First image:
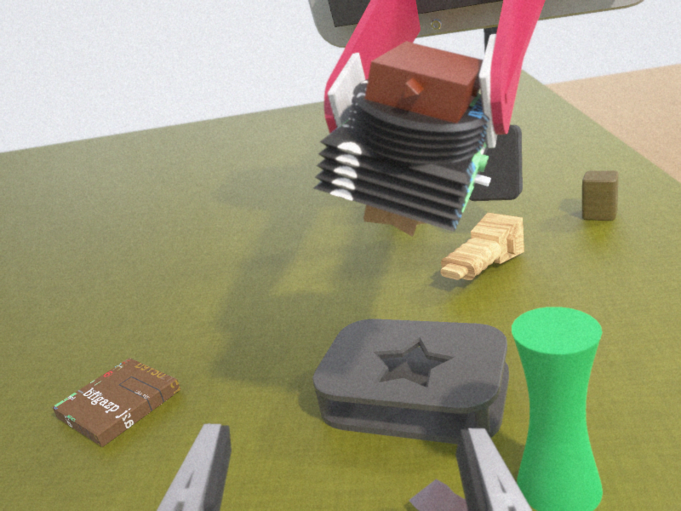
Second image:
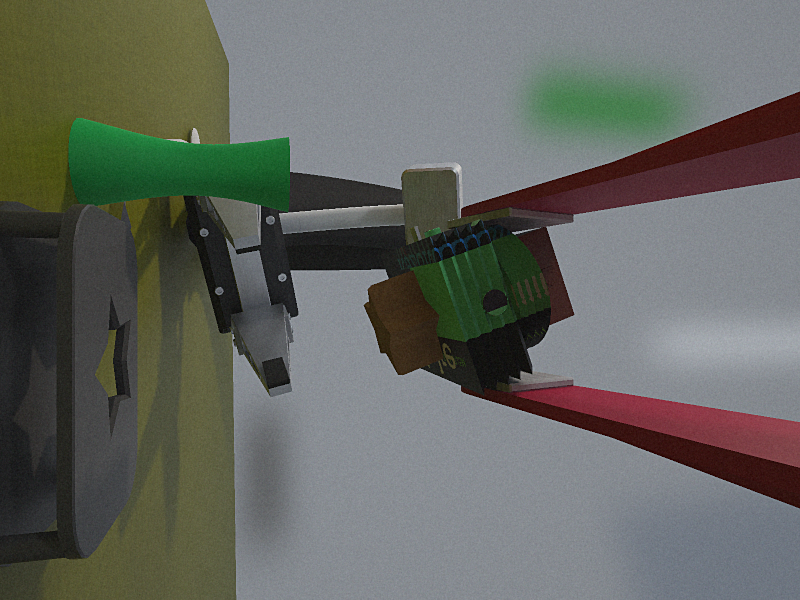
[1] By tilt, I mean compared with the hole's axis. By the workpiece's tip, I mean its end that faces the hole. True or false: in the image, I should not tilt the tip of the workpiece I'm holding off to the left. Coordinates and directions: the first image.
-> True
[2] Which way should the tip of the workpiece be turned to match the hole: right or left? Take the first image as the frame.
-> Right
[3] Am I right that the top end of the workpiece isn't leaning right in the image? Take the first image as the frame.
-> No
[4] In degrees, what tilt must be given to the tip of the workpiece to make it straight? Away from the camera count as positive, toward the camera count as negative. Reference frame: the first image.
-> -7°
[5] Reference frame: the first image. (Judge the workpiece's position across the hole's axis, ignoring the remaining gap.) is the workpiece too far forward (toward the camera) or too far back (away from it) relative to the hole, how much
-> too far forward, 11 mm
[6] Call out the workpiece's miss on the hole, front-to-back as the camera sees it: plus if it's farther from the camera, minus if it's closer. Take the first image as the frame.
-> -11 mm
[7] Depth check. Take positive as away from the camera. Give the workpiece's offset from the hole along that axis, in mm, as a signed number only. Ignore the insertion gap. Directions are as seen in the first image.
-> -11
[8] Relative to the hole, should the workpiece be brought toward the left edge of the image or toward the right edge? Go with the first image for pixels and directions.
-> It should be brought toward the left edge.
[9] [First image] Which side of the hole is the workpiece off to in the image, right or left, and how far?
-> Right, 3 mm
